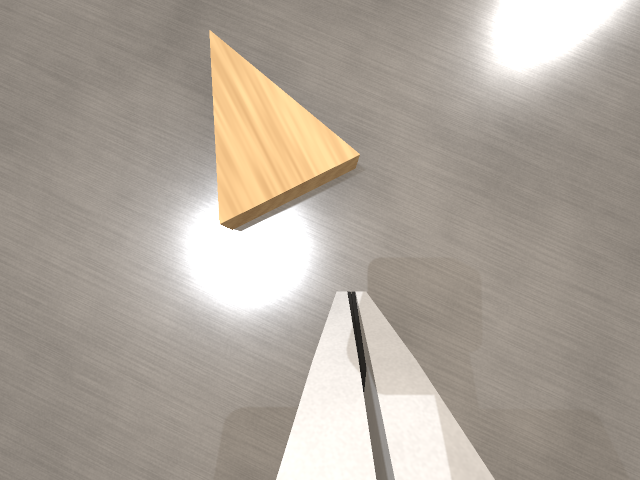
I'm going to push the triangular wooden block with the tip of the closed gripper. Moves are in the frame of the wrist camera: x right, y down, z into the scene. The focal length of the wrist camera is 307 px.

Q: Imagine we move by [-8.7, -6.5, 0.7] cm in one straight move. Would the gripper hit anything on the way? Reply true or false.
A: true

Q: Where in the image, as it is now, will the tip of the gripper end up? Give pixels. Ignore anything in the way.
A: [123, 135]

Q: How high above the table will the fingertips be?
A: 0.7 cm

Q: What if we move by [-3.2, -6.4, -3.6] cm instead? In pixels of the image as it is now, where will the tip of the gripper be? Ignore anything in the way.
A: [236, 80]
